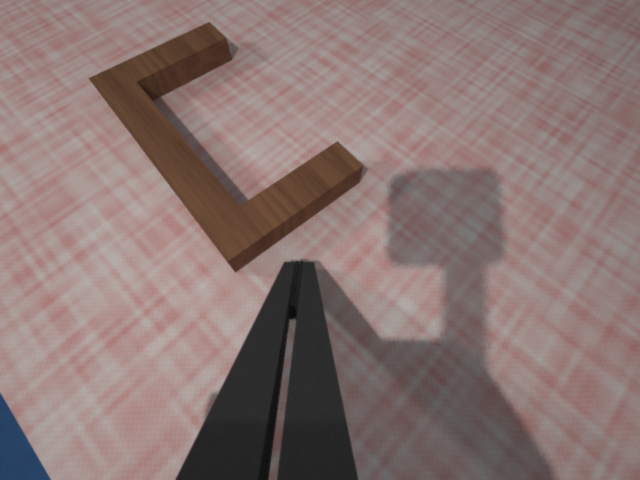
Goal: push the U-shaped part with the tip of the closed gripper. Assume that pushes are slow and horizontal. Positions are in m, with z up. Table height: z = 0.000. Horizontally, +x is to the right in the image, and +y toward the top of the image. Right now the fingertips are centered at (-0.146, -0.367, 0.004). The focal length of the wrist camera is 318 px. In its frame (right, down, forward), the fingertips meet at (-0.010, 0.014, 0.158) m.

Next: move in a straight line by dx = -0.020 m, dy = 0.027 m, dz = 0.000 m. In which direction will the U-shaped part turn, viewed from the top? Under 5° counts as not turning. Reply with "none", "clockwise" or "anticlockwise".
none
